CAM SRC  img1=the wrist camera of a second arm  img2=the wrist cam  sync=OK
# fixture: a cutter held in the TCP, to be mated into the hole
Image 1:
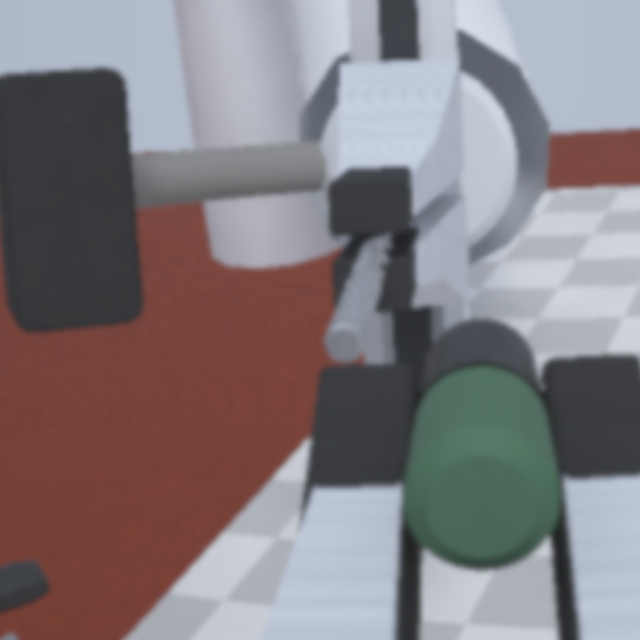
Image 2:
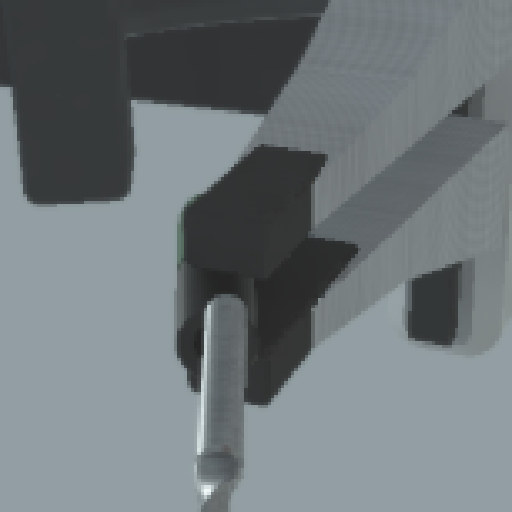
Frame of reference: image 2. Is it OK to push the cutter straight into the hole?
No. Tilt the cutter's rear end 2 deg right, pivoting on its leading end. Move the cutter 1.2 mm left and 14.7 mm away from the camera. Then guide it straight in.
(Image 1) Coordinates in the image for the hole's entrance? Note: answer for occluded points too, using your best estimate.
(481, 371)
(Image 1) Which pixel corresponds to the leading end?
(343, 344)
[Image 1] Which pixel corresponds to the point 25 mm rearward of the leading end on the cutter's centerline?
(361, 294)
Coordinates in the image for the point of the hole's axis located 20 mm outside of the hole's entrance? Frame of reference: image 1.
(480, 328)
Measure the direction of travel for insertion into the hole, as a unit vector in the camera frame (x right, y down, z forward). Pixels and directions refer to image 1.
[-0.02, -0.01, -1.00]
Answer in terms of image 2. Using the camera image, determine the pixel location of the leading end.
(226, 310)
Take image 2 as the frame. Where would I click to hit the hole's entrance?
(217, 346)
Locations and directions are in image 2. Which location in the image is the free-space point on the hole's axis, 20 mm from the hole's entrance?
(219, 432)
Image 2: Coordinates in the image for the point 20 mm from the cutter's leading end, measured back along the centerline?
(222, 404)
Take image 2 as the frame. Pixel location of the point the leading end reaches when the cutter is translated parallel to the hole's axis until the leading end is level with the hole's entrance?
(223, 237)
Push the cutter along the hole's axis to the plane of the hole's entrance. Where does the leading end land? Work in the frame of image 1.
(324, 386)
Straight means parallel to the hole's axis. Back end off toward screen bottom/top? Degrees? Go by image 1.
Toward screen top, 2°
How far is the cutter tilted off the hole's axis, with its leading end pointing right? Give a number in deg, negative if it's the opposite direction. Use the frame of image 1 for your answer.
1
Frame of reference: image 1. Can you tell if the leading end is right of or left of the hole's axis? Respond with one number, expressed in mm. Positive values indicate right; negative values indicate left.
-14.7
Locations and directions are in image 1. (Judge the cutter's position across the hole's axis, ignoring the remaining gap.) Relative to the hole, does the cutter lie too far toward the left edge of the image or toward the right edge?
It lies too far toward the left edge.
